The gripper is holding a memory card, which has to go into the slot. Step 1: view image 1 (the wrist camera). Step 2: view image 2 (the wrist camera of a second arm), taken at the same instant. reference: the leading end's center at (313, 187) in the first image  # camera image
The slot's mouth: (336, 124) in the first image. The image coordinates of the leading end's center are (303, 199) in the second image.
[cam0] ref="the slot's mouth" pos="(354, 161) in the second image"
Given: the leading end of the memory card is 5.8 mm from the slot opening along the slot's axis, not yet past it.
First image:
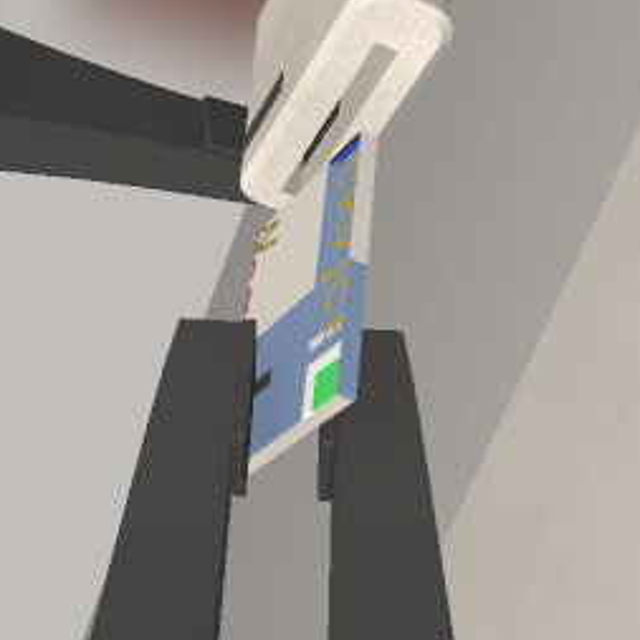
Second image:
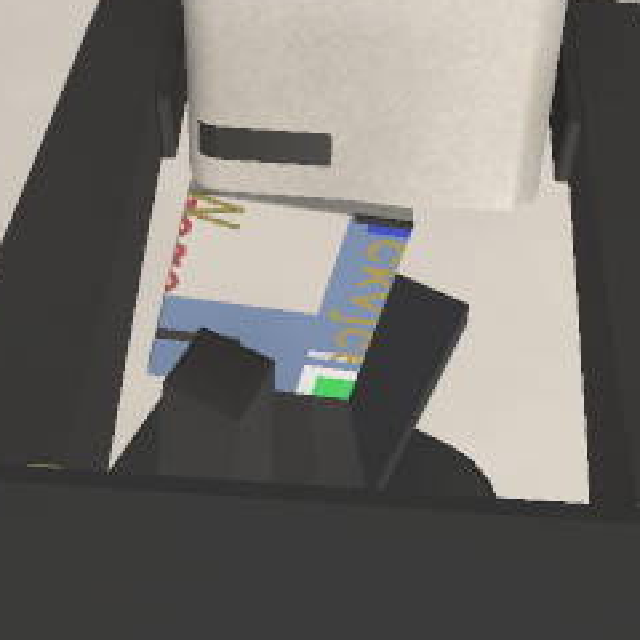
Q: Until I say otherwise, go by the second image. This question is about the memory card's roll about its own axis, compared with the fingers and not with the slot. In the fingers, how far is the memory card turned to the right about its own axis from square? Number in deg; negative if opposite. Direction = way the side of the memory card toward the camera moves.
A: +27
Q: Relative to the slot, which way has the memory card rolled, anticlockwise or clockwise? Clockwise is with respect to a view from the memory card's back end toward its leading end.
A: clockwise
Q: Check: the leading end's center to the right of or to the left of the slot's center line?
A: left
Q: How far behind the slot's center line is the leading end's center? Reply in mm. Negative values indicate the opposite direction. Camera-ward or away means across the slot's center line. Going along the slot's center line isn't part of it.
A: 0.0
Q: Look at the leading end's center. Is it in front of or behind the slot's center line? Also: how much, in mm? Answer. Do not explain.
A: 0.0 mm
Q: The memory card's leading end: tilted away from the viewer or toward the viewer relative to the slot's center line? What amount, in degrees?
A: toward, 1 deg
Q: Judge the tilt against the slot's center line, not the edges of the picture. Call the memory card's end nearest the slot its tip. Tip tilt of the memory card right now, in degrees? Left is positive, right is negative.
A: -11°
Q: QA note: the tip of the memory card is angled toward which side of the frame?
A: Right
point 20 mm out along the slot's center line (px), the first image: (333, 245)
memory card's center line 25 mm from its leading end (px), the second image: (259, 343)
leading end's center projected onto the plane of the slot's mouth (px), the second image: (304, 159)
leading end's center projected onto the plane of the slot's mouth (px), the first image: (315, 154)
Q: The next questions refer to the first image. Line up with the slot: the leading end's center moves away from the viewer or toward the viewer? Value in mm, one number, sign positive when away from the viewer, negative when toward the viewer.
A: -4.6
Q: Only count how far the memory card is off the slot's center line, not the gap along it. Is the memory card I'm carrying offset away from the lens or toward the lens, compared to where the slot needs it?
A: It's offset away from the lens.
